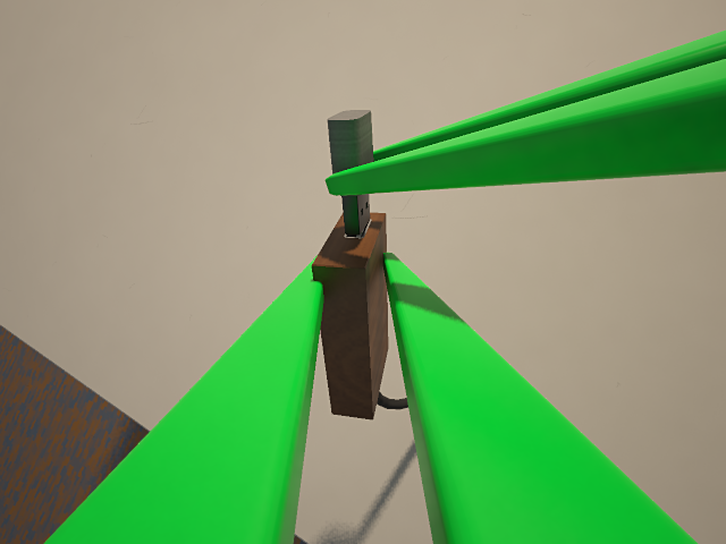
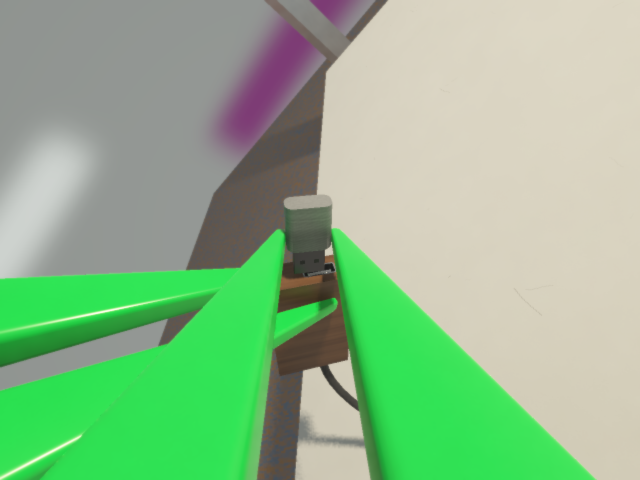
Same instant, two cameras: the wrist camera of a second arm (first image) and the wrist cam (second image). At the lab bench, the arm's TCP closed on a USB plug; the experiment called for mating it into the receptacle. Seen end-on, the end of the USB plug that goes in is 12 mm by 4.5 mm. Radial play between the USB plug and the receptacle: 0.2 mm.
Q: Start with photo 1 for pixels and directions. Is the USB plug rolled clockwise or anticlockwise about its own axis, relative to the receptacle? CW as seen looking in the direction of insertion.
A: clockwise

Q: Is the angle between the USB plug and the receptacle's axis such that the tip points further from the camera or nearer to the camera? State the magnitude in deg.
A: nearer, 2°

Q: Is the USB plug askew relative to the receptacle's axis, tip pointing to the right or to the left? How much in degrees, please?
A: right, 1°

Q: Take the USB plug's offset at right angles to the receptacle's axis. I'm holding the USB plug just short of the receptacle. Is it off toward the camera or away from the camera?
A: It's off toward the camera.

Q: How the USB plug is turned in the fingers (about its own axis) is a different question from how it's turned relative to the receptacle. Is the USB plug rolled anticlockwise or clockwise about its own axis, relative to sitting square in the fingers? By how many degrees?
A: anticlockwise, 8°
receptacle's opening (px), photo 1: (358, 227)
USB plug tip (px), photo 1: (358, 226)
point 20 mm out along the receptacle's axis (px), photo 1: (354, 163)
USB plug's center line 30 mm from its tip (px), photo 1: (350, 118)
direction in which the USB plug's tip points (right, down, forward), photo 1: [0.06, 0.87, 0.50]
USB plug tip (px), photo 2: (308, 268)
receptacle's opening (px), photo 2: (319, 269)
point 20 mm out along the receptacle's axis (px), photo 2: (317, 230)
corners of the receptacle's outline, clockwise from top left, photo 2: (302, 268), (332, 262), (335, 271), (305, 276)
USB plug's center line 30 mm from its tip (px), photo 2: (308, 203)
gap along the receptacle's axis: 2.6 mm
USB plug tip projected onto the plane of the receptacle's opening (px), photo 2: (308, 273)
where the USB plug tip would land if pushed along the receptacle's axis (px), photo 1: (358, 234)

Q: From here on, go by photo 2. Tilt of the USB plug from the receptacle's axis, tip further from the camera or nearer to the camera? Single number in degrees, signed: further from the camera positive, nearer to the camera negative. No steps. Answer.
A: -2
